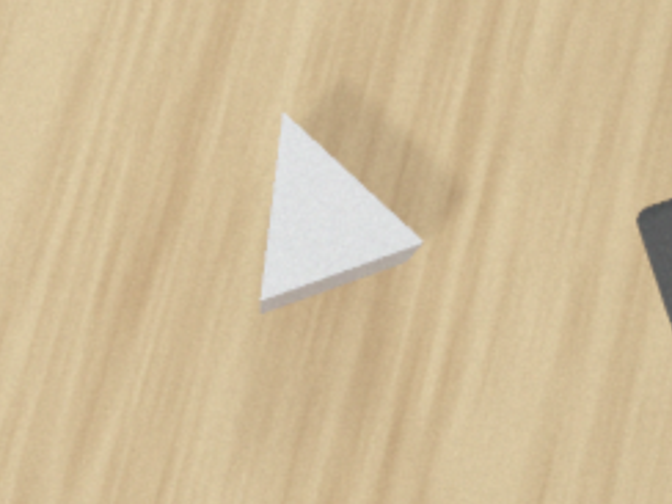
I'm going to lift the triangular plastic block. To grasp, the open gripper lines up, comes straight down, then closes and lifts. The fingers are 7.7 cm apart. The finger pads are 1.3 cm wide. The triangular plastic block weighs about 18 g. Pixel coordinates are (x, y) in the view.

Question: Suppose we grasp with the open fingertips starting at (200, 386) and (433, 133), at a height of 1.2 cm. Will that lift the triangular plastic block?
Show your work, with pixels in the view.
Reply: Way in: clear.
The fingers overlap it by 1.9 cm from their tips.
Width at the pads: 3.1 cm
Once gripped, the pads press on it head-on.
Weight: about 18 g
Center of mass: (319, 229), 0.7 cm horizontally from the middle of where it's gripped
The pads can hold that.
Answer: Yes.
